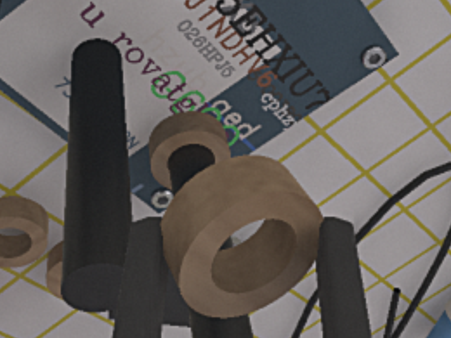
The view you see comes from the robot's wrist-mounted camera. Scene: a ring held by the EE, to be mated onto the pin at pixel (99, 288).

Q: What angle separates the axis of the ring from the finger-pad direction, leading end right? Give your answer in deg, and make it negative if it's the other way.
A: -24

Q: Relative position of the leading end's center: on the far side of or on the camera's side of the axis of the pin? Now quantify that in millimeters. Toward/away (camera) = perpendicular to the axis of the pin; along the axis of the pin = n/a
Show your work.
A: Leading end at (229, 215), pin at (99, 288)
Gap along the axis ≈ 5.6 mm
Pushed straight on, it lands at (222, 186)
Its miss has a component of 83.8 px towards the camera
Scale that way ≈ 4.71 px/mm
Offset = 83.8 / 4.71 = 17.8 mm
=> 17.8 mm to the camera's side

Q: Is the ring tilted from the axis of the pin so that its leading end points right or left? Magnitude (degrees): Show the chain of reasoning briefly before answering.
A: Leading end at (229, 215)
10 mm back along its center line: (262, 268)
If it were straight, that would be at (243, 277)
The difference has a component of 19.6 px right
At about 8.2 px/mm, that's 19.6 / 8.2 = 2.4 mm
Its tail end leans asin(2.4 / 10) = 14° that way, so its leading end points left
=> 14° left

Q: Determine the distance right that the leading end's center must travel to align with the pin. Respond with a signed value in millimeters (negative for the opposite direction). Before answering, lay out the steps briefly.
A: Leading end at (229, 215), pin at (99, 288)
Gap along the axis ≈ 5.6 mm
Pushed straight on, it lands at (222, 186)
Its miss has a component of 133.8 px right
Scale that way ≈ 6.97 px/mm
Offset = 133.8 / 6.97 = 19.2 mm
=> -19.2

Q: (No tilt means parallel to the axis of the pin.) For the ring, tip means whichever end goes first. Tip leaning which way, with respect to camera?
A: Away from the camera.

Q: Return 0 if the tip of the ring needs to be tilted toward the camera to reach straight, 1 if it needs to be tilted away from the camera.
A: 0

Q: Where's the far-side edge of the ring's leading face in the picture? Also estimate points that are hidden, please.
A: (232, 268)

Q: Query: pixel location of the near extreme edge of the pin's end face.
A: (94, 264)

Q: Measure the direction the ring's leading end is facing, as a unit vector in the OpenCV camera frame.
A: [-0.41, -0.45, 0.80]

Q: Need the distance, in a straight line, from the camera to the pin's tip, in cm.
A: 10.9 cm

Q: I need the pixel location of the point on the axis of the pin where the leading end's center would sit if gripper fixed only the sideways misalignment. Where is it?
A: (99, 321)
